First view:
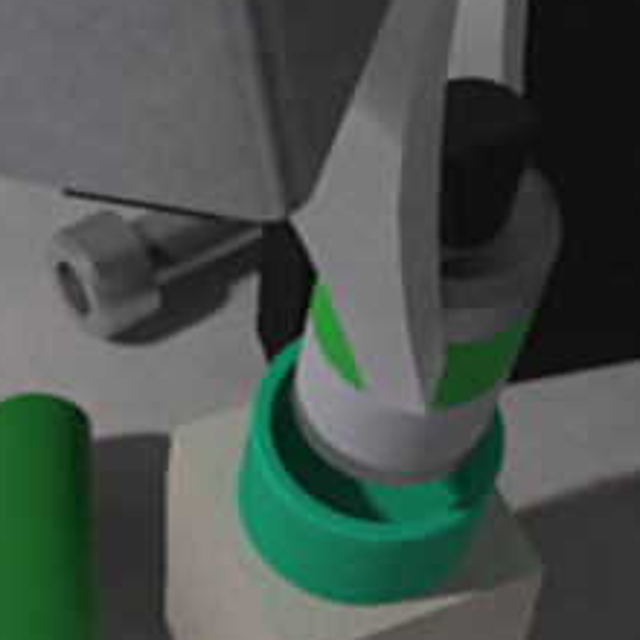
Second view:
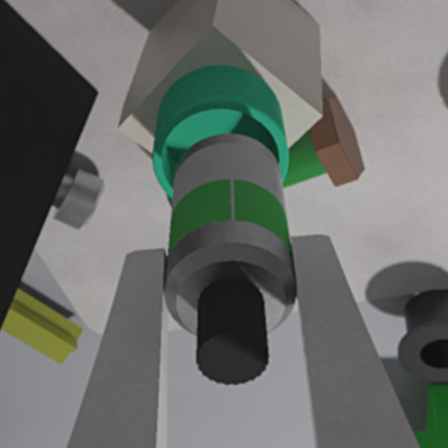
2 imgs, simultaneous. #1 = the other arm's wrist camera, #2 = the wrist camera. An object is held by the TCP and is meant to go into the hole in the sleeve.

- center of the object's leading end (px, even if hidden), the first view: (387, 409)
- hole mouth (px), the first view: (378, 425)
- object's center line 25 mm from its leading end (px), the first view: (427, 283)
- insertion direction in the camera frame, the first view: [-0.05, 0.49, 0.87]
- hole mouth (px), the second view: (220, 161)
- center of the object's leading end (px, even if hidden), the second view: (227, 174)
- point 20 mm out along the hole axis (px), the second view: (221, 216)
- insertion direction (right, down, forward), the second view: [-0.03, -0.52, 0.86]
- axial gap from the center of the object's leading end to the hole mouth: 6 mm
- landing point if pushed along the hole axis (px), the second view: (227, 159)
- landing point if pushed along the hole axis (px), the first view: (378, 437)

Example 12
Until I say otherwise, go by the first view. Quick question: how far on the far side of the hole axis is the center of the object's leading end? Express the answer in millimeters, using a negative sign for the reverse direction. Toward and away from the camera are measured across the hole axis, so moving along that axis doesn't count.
-1

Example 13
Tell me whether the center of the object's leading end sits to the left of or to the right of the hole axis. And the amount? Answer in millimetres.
0 mm

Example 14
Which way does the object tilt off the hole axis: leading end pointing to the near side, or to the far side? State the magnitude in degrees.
0°
